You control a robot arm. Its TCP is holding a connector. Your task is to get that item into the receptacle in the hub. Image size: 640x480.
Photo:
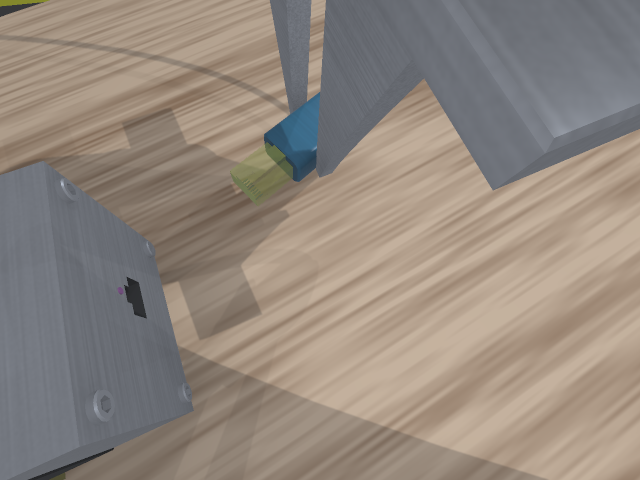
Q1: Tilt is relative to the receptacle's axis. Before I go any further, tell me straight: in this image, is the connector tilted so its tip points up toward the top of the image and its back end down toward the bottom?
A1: No
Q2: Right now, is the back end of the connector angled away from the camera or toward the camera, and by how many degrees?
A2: Away from the camera, 10 degrees
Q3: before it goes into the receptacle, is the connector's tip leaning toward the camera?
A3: yes
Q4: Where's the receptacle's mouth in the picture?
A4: (136,297)
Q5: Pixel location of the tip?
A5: (244,189)
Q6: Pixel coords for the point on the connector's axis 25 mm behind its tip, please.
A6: (303,141)
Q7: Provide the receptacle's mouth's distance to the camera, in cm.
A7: 10.6 cm
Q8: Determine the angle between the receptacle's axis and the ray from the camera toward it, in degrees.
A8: 68 deg
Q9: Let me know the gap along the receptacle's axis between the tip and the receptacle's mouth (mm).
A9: 40 mm
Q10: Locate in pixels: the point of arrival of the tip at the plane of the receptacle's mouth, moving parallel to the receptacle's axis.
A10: (110,239)
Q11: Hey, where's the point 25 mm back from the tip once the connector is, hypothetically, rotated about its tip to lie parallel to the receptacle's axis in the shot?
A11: (320,161)
